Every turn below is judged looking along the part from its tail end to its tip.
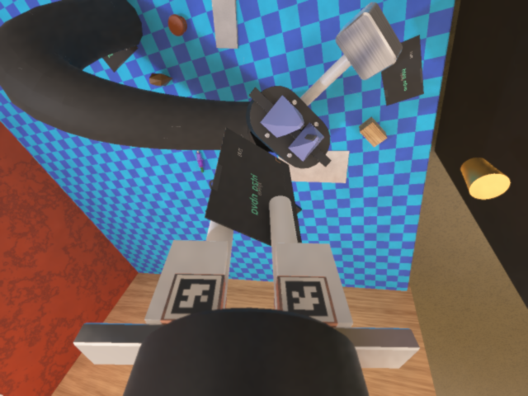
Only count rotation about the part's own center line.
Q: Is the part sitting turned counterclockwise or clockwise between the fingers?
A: clockwise
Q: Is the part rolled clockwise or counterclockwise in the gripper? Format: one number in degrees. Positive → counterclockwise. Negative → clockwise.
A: -32
